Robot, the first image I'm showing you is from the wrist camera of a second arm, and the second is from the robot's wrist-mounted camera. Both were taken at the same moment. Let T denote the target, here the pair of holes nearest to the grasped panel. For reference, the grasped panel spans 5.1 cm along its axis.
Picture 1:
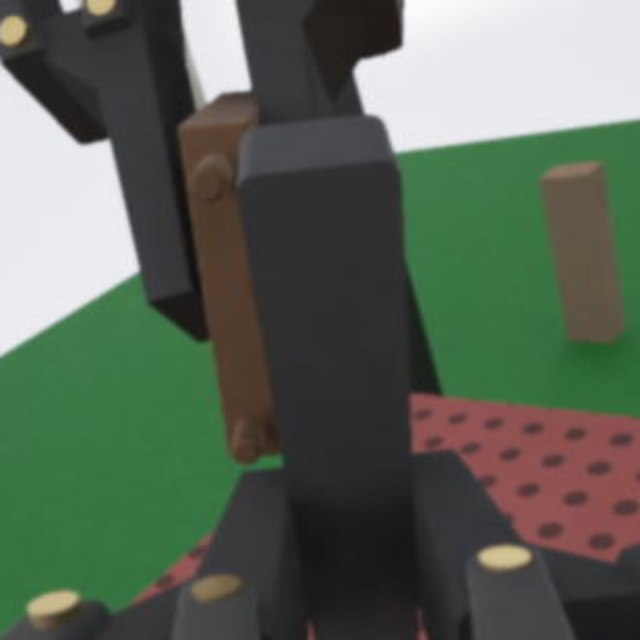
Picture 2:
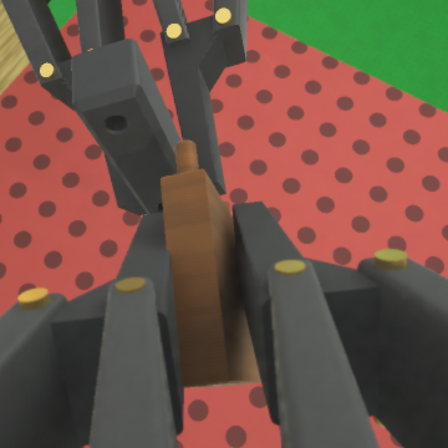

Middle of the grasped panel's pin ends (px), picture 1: [227, 331]
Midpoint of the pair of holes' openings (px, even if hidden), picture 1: [340, 335]
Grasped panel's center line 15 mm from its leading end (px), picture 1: [241, 296]
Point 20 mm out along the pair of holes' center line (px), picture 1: [332, 267]
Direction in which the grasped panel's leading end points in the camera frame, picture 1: [-0.04, 0.53, -0.85]
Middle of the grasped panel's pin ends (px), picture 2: [205, 177]
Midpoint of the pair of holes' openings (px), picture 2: [144, 171]
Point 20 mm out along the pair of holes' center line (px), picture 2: [151, 238]
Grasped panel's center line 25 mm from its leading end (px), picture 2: [217, 273]
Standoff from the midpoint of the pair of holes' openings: 6.0 mm
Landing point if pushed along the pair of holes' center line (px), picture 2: [202, 158]
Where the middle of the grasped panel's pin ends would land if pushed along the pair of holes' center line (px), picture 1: [225, 354]
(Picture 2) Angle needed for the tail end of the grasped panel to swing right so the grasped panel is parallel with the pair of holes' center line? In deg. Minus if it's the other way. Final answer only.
2
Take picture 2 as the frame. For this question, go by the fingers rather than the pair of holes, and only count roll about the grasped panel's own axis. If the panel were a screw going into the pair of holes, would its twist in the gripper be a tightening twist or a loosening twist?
It would be a loosening twist of 11 degrees.
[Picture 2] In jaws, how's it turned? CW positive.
-11°
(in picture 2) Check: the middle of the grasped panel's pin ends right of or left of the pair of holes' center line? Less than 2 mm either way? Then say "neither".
Right
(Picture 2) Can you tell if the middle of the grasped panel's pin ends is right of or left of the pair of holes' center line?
Right
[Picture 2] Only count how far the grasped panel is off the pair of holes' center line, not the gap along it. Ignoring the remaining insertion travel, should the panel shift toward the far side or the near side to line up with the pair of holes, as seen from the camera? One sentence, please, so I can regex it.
It should shift toward the far side.
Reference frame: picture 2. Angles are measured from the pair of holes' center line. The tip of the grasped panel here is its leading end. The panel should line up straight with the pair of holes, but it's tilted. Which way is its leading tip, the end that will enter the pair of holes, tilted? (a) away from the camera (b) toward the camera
b
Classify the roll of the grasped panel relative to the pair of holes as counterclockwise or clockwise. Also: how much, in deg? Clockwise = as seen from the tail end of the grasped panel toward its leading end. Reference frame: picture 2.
1 degree counterclockwise
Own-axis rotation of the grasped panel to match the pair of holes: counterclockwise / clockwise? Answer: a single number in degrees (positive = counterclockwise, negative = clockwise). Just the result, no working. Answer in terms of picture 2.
-1
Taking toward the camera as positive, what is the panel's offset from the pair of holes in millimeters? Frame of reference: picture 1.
-2.7 mm
